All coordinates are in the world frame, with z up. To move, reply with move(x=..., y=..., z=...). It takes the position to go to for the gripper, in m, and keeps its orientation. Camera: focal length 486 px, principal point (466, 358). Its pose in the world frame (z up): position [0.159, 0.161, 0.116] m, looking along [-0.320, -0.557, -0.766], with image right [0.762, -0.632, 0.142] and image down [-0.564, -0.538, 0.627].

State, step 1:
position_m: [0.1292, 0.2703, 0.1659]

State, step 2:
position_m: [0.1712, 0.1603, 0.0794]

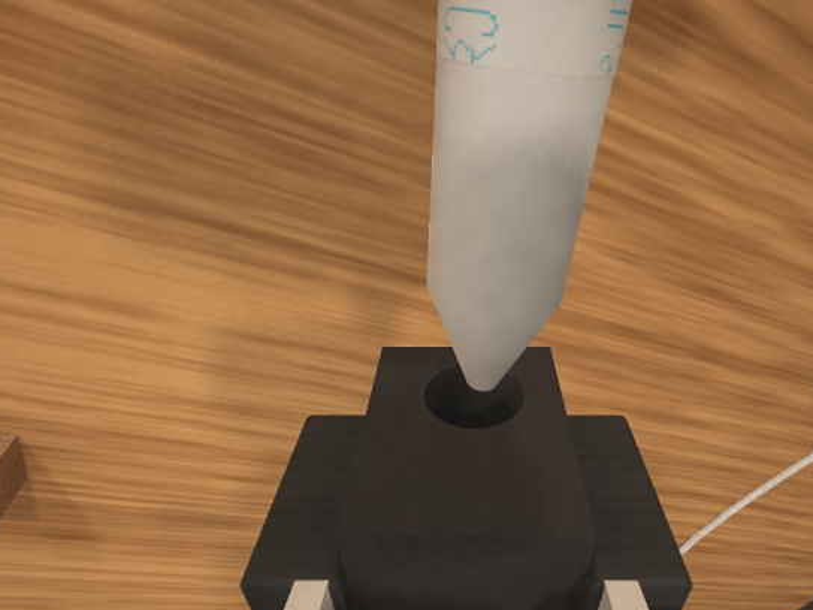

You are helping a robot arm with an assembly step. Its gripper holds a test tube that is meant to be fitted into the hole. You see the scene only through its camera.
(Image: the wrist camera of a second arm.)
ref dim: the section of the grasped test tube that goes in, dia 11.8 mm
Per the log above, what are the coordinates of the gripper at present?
[0.1712, 0.1603, 0.0794]
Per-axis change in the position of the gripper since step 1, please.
[0.0420, -0.1100, -0.0865]
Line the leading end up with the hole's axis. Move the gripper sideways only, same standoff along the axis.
move(x=0.1714, y=0.1594, z=0.0703)
